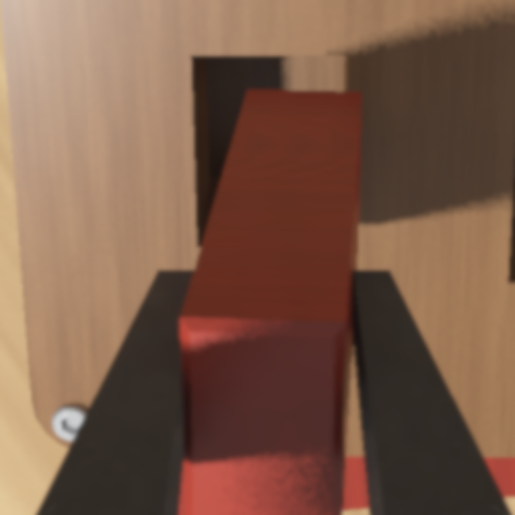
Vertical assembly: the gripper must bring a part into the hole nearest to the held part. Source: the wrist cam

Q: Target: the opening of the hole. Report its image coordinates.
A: (270, 153)

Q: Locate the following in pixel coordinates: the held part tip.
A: (304, 166)

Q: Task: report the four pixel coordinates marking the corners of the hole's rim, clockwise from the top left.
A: (190, 55), (348, 55), (346, 246), (196, 246)

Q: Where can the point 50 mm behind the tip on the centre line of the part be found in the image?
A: (275, 347)

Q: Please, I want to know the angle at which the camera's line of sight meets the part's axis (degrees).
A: 20°

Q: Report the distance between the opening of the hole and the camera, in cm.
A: 19.8 cm

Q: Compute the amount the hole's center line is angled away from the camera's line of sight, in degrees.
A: 20°

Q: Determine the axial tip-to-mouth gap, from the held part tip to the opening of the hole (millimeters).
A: 4.4 mm

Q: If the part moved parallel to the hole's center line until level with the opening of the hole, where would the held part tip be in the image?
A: (304, 154)

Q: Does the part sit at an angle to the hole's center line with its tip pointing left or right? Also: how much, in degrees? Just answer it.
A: Right, 3°

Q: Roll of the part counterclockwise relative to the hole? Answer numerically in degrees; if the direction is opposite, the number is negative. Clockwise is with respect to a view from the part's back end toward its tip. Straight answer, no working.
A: -1
